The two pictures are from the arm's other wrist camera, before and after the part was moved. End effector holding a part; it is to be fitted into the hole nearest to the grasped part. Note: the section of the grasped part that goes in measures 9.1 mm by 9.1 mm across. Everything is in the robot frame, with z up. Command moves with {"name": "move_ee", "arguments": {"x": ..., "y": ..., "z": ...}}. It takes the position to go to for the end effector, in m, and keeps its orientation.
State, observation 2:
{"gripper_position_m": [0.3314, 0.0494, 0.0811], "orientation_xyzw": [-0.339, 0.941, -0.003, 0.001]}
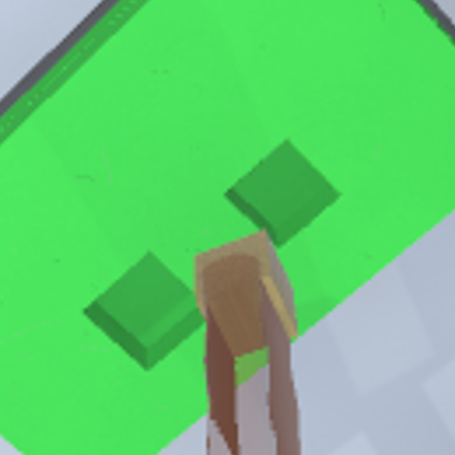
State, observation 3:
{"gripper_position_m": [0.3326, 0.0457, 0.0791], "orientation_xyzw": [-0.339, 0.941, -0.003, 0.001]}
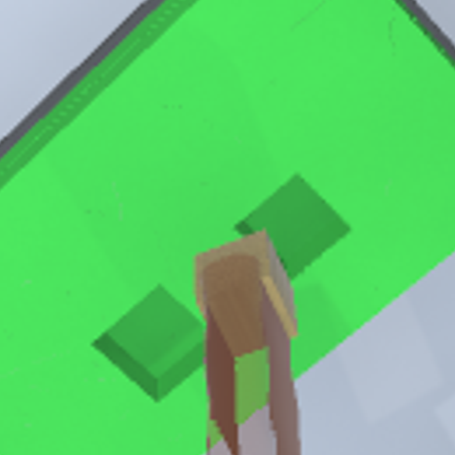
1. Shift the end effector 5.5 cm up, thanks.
{"name": "move_ee", "arguments": {"x": 0.3326, "y": 0.0457, "z": 0.1341}}

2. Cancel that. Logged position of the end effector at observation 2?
[0.3314, 0.0494, 0.0811]
